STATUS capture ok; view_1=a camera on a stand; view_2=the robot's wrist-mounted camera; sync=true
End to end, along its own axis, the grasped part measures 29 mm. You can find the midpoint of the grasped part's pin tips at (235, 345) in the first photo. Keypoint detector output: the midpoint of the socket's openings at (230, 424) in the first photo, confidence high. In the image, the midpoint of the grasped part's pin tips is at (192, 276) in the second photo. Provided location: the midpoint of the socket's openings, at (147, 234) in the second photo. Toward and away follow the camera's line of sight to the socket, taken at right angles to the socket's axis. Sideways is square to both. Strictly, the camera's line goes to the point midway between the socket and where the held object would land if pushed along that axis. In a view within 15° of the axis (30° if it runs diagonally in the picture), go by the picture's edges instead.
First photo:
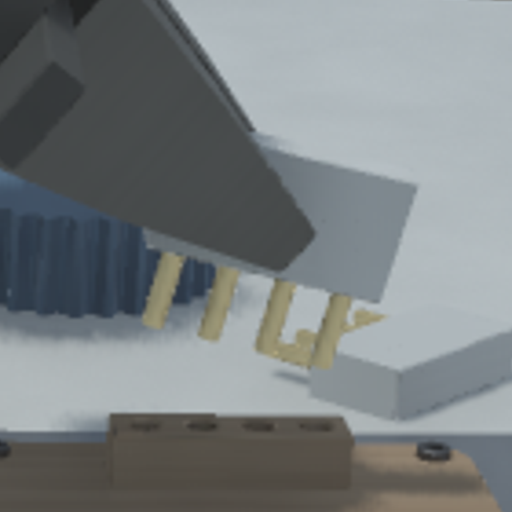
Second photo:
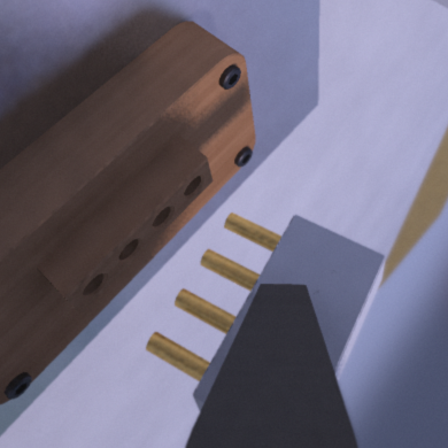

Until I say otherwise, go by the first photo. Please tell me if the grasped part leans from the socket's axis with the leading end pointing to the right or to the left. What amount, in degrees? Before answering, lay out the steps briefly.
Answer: Leading end at (235, 345)
20 mm back along its center line: (278, 209)
If it were straight, that would be at (246, 207)
The difference has a component of 31.6 px to the right
At about 7.4 px/mm, that's 31.6 / 7.4 = 4.3 mm
Its rear end leans asin(4.3 / 20) = 12° that way, so its leading end points to the left
Answer: Left, 12 degrees
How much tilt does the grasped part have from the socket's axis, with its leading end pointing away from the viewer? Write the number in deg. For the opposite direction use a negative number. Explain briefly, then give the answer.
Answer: If it were straight, the grasped part would be seen about 71° from end-on
It's seen about 76° from end-on
Its rear end leans 76 - 71 = 5° away from the viewer, so its leading end points toward the viewer
Answer: -5
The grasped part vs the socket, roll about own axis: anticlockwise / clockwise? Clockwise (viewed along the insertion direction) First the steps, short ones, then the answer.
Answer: Across its leading end, its midline runs from (142, 322) to (329, 367)
Matched to the socket, that would run from (143, 324) to (328, 365)
So it's rolled about 4° clockwise
Answer: Clockwise
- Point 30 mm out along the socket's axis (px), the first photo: (246, 220)
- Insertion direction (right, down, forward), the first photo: [0.02, 0.91, 0.40]
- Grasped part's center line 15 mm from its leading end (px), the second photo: (268, 316)
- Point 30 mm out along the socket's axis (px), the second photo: (271, 348)
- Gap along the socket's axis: 11.9 mm
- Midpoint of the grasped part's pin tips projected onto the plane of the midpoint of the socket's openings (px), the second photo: (146, 234)
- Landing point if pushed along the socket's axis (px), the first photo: (229, 424)
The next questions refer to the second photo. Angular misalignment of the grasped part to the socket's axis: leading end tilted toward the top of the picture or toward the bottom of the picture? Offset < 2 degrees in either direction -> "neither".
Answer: Down
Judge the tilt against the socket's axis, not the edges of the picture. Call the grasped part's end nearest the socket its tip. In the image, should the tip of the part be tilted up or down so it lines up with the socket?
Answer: up
